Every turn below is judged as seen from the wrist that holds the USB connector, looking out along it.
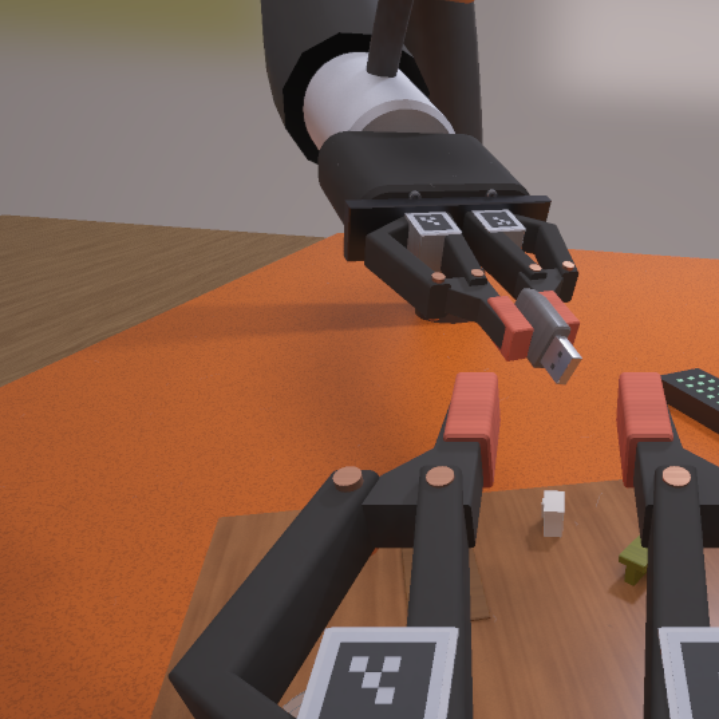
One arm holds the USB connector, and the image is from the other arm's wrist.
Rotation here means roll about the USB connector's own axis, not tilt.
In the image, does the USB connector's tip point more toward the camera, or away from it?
toward
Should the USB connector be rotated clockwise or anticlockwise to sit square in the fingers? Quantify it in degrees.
clockwise, 15°
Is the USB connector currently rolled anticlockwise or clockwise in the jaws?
anticlockwise
